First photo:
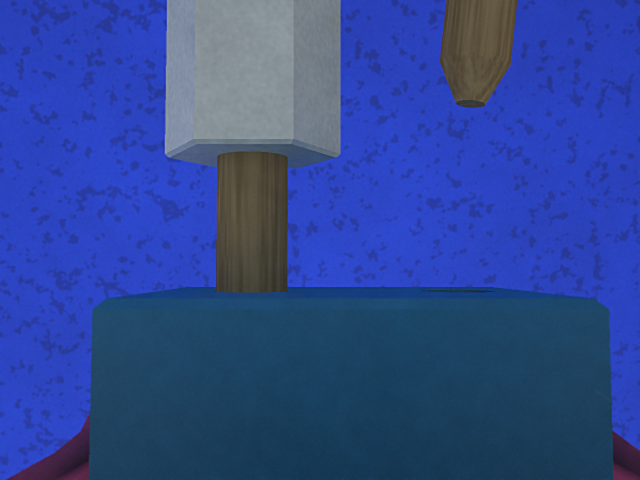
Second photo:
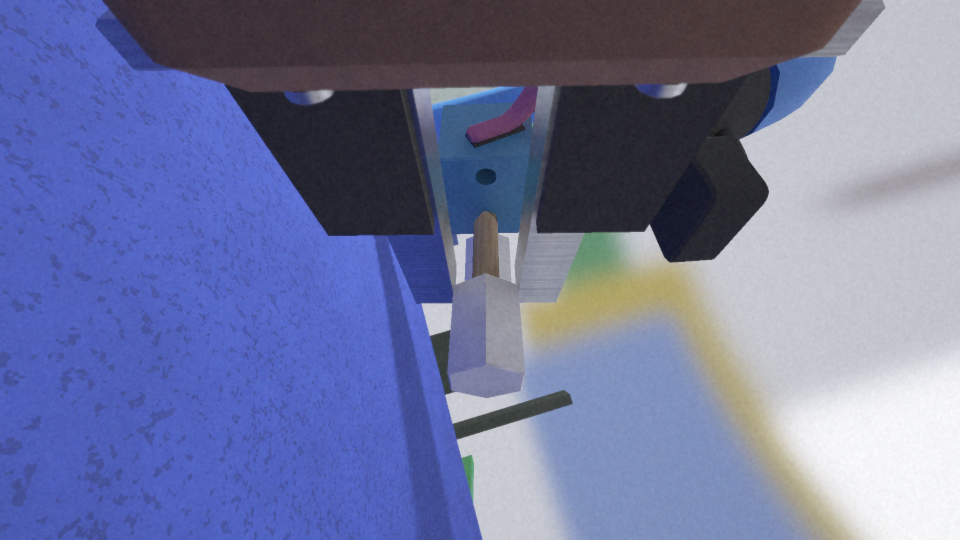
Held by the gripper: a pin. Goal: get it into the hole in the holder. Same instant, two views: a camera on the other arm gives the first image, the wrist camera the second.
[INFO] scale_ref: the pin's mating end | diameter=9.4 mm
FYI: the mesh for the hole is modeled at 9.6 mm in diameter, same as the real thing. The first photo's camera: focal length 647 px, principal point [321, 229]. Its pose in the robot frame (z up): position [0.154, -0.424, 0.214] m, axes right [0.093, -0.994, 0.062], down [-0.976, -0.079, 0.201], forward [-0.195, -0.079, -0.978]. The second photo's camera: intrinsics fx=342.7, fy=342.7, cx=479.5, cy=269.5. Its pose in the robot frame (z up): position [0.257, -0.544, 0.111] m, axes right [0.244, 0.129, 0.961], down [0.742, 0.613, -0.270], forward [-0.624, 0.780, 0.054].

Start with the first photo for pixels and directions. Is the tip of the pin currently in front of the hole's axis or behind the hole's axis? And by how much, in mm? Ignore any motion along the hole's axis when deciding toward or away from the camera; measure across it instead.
Behind, 1 mm
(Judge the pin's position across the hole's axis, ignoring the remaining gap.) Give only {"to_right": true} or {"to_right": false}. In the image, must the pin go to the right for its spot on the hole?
{"to_right": false}
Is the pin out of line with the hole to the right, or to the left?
right
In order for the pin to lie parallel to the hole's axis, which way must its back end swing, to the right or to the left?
Left
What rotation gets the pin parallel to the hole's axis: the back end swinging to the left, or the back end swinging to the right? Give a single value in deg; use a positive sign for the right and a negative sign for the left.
-7
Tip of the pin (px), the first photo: [470, 103]
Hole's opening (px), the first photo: [457, 291]
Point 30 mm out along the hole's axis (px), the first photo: [454, 66]
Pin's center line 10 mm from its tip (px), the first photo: [478, 31]
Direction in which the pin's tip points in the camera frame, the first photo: [-0.12, 0.99, -0.06]
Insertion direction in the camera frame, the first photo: [0.00, 1.00, -0.06]
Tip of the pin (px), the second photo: [485, 215]
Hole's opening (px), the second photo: [485, 177]
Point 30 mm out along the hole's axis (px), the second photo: [486, 228]
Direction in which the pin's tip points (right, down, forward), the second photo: [0.01, -0.76, 0.65]
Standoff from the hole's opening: 25 mm
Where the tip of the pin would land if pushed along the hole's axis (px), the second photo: [485, 173]
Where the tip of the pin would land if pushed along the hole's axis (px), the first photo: [472, 291]
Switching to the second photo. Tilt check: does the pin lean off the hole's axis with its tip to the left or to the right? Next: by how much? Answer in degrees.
0°
